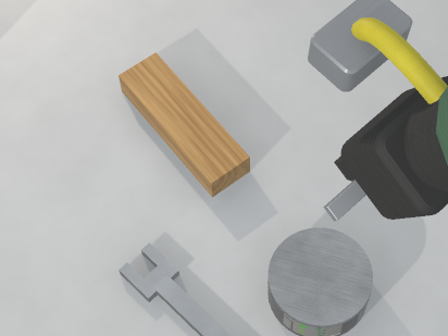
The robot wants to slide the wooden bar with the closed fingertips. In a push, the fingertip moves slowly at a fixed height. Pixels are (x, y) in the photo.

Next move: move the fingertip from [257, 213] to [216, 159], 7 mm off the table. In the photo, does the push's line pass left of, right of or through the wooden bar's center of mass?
Through it

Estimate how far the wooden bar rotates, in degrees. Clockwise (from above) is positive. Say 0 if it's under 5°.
0
